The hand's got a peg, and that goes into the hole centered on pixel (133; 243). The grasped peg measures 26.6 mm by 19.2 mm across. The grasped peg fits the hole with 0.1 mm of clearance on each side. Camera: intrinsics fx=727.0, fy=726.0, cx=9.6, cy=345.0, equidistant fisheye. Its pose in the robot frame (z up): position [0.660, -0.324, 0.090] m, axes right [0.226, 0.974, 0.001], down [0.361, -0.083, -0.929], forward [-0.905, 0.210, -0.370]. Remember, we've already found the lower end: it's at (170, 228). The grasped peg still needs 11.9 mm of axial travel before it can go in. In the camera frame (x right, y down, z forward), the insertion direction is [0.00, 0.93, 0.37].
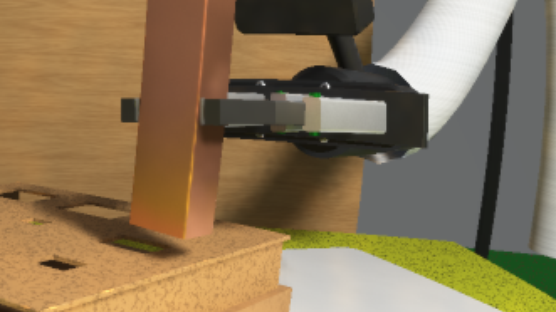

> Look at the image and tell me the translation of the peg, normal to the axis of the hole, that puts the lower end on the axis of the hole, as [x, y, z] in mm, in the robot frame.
[-24.4, -4.7, 0.0]
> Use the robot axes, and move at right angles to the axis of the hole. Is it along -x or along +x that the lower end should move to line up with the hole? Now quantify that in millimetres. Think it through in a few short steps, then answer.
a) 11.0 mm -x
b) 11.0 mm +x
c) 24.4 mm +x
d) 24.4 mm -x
Move right ≈ -14.4 mm, along [0.41, 0.91, 0.00]
Move to the far side ≈ 20.3 mm, along [-0.91, 0.41, 0.00]
x: -14.4 × 0.41 + 20.3 × -0.91 = -24.4 mm
Answer: d
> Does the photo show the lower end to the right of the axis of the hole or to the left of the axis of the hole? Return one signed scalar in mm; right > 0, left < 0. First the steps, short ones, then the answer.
Lower end at (170, 228), hole at (133, 243)
Gap along the axis ≈ 11.9 mm
Pushed straight in, it lands at (168, 258)
Its miss has a component of 35.9 px right
Scale that way ≈ 2.5 px/mm
Offset = 35.9 / 2.5 = 14.4 mm
Answer: +14.4
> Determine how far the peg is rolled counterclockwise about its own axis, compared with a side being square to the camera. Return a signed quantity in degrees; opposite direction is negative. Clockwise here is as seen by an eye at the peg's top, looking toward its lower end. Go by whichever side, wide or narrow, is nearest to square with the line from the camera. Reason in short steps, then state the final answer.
Across its lower end, its midline runs from (144, 220) to (199, 236)
Square to the camera, that would run from (136, 224) to (205, 232)
So it's rolled about 36° clockwise
Answer: -36
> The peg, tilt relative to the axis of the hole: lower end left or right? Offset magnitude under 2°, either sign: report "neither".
left
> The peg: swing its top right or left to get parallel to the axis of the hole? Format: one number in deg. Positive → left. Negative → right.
+3
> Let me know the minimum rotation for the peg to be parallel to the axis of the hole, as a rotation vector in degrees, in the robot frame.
[2, -2, 0]
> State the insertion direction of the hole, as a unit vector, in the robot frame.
[0.00, 0.00, -1.00]
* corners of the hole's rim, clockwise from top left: (93, 241), (123, 234), (173, 246), (145, 254)
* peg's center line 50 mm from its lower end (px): (183, 97)
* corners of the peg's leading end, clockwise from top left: (128, 223), (159, 218), (213, 233), (183, 239)
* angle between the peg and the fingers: 89°
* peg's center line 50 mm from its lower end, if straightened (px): (177, 96)
